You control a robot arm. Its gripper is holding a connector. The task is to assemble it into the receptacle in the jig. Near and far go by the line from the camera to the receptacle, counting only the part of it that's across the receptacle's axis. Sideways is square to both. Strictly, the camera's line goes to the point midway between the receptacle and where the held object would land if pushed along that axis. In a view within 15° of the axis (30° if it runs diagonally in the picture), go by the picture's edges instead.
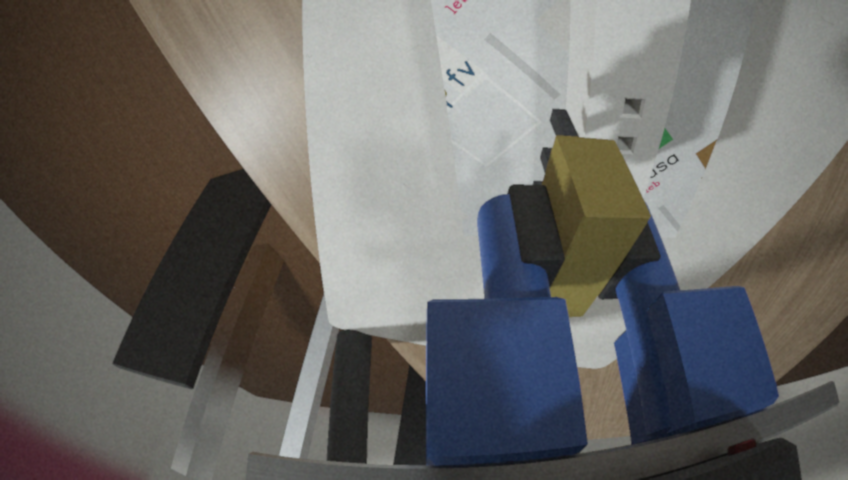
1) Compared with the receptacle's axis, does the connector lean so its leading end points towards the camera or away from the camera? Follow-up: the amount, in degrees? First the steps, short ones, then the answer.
Leading end at (547, 152)
30 mm back along its center line: (576, 246)
If it were straight, that would be at (559, 243)
The difference has a component of 7.4 px away from the camera
At about 3.0 px/mm, that's 7.4 / 3.0 = 2.5 mm
Its back end leans asin(2.5 / 30) = 5° that way, so its leading end points towards the camera
Final answer: Towards, 5 degrees

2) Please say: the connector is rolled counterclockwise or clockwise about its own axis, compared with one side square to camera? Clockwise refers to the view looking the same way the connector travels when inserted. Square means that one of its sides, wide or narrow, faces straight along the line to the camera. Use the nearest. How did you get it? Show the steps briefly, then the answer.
Across its leading end, its midline runs from (541, 152) to (554, 152)
Square to the camera, that would run from (541, 154) to (554, 150)
So it's rolled about 27° clockwise
Final answer: Clockwise

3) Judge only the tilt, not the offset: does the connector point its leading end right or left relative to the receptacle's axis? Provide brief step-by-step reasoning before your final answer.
Leading end at (547, 152)
30 mm back along its center line: (576, 246)
If it were straight, that would be at (559, 243)
The difference has a component of 14.7 px right
At about 4.69 px/mm, that's 14.7 / 4.69 = 3.1 mm
Its back end leans asin(3.1 / 30) = 6° that way, so its leading end points left
Final answer: Left

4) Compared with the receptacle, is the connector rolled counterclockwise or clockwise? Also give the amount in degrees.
Clockwise, 9 degrees

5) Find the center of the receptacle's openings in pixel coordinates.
(625, 145)

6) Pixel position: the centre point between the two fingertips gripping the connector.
(565, 211)

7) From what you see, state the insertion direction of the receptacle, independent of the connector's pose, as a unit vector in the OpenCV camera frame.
[0.13, -0.78, 0.62]

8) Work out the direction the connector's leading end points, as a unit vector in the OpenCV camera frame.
[0.00, -0.80, 0.61]

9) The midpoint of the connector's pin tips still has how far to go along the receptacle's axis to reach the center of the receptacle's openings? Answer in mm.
4.5 mm

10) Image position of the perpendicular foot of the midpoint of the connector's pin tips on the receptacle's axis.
(629, 155)

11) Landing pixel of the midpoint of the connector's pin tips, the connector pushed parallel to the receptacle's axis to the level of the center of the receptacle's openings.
(545, 142)
